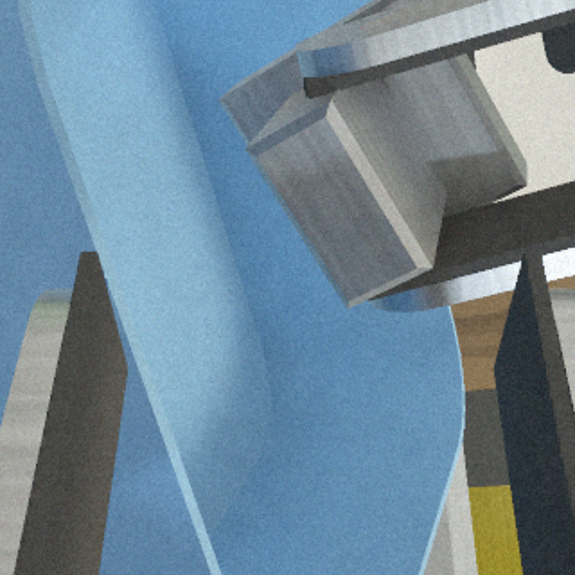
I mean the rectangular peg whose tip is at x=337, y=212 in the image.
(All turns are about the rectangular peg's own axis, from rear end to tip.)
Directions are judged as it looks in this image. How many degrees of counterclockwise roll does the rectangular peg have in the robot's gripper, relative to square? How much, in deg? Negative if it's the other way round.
16
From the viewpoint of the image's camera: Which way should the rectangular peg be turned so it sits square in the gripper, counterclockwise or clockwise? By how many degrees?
clockwise, 16°
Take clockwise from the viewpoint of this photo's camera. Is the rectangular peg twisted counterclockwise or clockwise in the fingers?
counterclockwise
